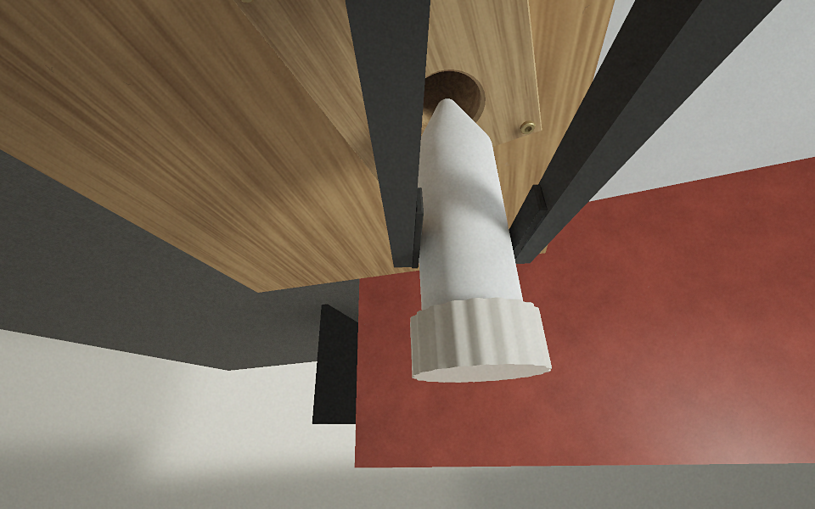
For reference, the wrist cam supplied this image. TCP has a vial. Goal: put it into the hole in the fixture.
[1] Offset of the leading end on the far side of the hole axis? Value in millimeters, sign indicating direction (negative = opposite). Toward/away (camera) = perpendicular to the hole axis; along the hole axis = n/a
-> -2.4
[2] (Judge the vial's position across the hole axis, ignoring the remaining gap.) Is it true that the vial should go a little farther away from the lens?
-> Yes
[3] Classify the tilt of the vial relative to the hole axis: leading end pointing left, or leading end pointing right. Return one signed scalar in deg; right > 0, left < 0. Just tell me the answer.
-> 1
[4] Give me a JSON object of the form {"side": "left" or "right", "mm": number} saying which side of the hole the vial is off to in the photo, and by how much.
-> {"side": "right", "mm": 0.7}
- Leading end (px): [446, 106]
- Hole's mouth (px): [444, 108]
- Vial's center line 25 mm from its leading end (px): [452, 157]
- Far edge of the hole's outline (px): [448, 135]
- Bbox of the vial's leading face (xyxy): [437, 98, 455, 113]
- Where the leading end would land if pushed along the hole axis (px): [445, 102]
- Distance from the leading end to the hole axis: 2.5 mm
